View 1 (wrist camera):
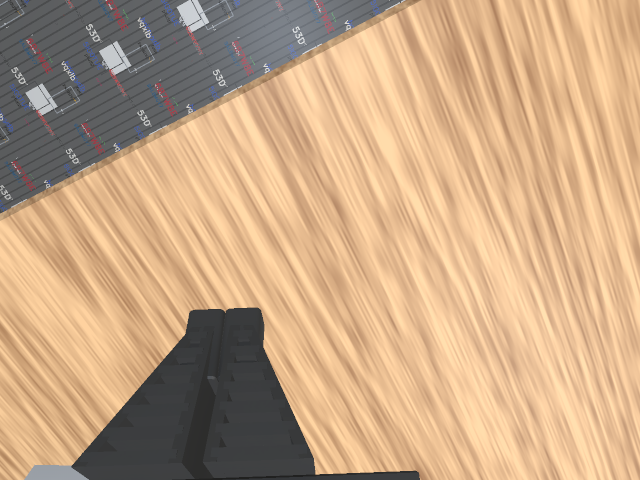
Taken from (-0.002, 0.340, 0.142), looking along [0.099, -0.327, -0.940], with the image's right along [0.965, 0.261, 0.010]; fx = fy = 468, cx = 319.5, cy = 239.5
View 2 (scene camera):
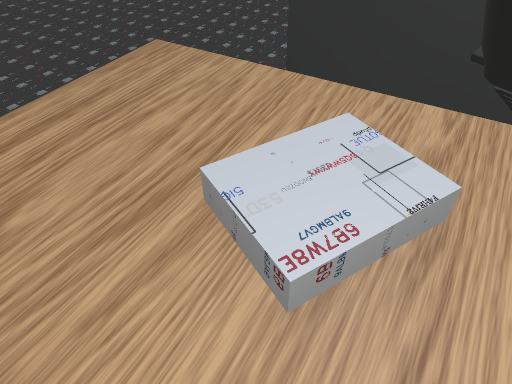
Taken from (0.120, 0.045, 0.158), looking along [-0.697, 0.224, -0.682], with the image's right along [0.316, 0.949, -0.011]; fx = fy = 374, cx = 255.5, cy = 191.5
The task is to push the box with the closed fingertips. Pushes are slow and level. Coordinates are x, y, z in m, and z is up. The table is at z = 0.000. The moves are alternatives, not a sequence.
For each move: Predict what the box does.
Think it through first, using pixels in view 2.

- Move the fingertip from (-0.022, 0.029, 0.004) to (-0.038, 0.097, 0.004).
Center of mass: (323, 193)
Path: (147, 237) to (258, 190)
Looking along the push, its line passes 0.030 m left of the center of mass.
Pushing on the left turns it clockwise.
Answer: It slides, and turns clockwise by about 10° (seen from above).

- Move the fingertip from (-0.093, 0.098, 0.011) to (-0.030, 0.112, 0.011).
Center of mass: (323, 193)
Path: (234, 132) to (287, 184)
Looking along the push, its line passes 0.012 m right of the center of mass.
Pushing on the right turns it counterclockwise.
Answer: It slides, and turns counterclockwise by about 20° (seen from above).

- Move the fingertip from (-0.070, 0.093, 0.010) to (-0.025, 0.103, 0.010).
Center of mass: (323, 193)
Path: (237, 154) to (275, 195)
Looking along the push, its line passes 0.022 m right of the center of mass.
Pushing on the right turns it counterclockwise.
Answer: It slides, and turns counterclockwise by about 25° (seen from above).

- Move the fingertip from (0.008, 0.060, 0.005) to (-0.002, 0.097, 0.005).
Center of mass: (323, 193)
Path: (217, 265) to (279, 232)
Looking along the push, its line passes 0.004 m right of the center of mass.
That leaves almost no lever to turn it.
Answer: It slides along with almost no turn.

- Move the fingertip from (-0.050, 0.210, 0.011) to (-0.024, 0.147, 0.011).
Center of mass: (323, 193)
Path: (408, 135) to (345, 179)
Looking along the push, its line passes 0.001 m right of the center of mass.
That leaves almost no lever to turn it.
Answer: It slides along with almost no turn.

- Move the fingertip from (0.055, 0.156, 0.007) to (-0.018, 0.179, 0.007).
Center of mass: (323, 193)
Path: (443, 286) to (394, 178)
Looking along the push, its line passes 0.047 m right of the center of mass.
Pushing on the right turns it counterclockwise.
Answer: It slides, and turns counterclockwise by about 35° (seen from above).

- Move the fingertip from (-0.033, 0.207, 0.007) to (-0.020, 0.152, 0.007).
Center of mass: (323, 193)
Path: (419, 155) to (354, 185)
The line of the push goes through the center of mass.
That leaves almost no lever to turn it.
Answer: It slides along with almost no turn.

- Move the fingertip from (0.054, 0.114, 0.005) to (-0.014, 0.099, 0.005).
Center of mass: (323, 193)
Path: (361, 314) to (274, 216)
Looking along the push, its line passes 0.029 m left of the center of mass.
Pushing on the left turns it clockwise.
Answer: It slides, and turns clockwise by about 40° (seen from above).
